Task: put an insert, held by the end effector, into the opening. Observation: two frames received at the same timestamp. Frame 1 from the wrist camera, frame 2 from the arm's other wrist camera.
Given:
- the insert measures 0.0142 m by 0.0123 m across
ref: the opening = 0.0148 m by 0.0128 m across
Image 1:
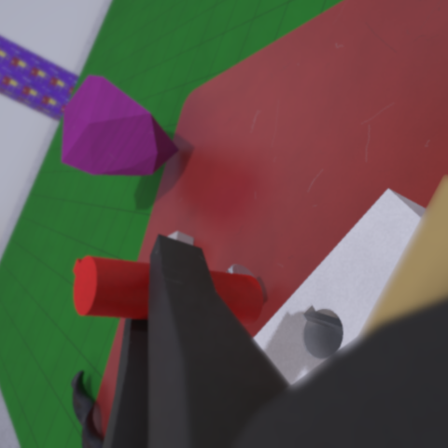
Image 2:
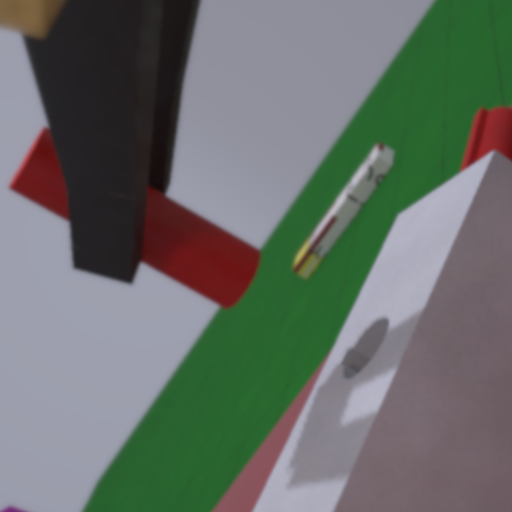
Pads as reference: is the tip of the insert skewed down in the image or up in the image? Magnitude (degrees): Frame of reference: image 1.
0°
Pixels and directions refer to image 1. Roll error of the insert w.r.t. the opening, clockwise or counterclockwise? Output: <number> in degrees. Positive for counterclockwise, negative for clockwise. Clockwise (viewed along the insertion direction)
11
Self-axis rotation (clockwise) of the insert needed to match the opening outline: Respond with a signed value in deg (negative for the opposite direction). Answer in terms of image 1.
11
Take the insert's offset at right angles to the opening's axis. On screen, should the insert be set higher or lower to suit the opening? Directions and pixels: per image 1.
lower
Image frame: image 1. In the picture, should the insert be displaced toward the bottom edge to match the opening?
Yes
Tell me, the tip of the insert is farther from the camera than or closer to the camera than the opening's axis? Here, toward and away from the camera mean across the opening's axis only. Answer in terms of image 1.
Farther
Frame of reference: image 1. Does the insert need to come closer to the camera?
Yes.
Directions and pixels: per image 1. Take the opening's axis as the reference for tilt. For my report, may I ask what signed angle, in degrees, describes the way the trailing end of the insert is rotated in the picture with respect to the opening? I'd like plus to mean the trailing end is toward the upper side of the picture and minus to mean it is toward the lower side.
-10°
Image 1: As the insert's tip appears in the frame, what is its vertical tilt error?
Tip tilted up
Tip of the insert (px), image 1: [246, 299]
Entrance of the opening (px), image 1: [321, 333]
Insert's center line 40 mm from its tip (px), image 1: [99, 286]
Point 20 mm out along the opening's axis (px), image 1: [266, 315]
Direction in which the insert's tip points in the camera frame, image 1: [0.87, 0.18, 0.45]
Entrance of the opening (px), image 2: [364, 347]
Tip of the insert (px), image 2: [241, 278]
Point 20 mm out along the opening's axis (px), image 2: [271, 283]
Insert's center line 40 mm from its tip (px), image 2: [44, 167]
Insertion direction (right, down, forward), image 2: [0.82, 0.56, 0.05]
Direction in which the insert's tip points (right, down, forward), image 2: [0.86, 0.48, 0.19]
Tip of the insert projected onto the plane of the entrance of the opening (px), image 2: [351, 354]
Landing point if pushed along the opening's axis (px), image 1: [313, 321]
